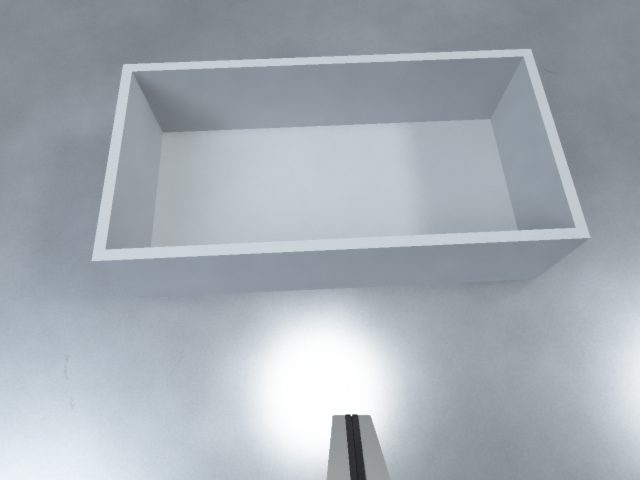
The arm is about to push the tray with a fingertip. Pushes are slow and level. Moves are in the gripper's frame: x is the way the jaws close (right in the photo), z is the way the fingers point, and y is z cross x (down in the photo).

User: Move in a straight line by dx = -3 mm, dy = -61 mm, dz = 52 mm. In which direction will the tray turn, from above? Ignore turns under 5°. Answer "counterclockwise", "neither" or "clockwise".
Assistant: neither
